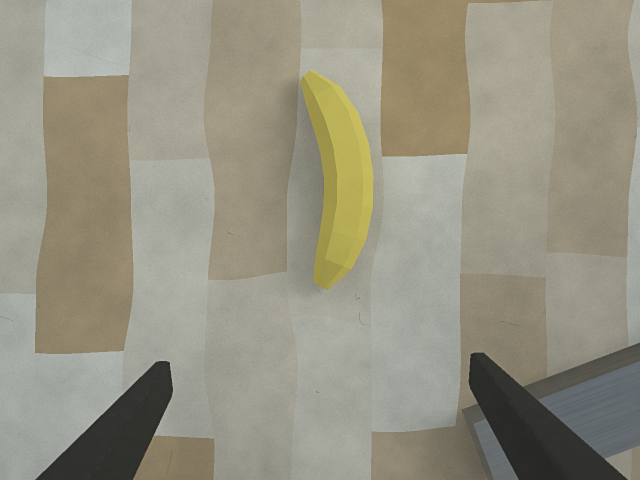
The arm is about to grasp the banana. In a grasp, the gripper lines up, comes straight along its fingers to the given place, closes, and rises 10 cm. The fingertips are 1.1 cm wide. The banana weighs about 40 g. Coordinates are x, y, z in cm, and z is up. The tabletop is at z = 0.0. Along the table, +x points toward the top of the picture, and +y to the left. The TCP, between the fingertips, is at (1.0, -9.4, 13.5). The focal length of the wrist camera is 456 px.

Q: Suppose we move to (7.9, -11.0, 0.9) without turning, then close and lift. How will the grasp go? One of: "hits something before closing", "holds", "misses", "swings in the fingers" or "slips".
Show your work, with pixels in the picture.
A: Open fingertips: (274, 178) and (421, 174)
Their height above the table: 0.9 cm
Way in: clear.
The fingers overlap it by 1.6 cm from their tips.
Width at the pads: 2.7 cm
Once gripped, the pads press on it head-on.
Weight: about 40 g
Center of mass: (340, 177)
The pads can hold that.
Answer: holds

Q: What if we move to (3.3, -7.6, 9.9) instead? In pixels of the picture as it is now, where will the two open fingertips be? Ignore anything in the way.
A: (154, 279) and (385, 273)

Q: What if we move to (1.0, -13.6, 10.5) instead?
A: (326, 348) and (564, 341)

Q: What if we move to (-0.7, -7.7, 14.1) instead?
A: (99, 448) and (411, 439)

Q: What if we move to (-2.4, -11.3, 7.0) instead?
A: (267, 410) and (462, 404)
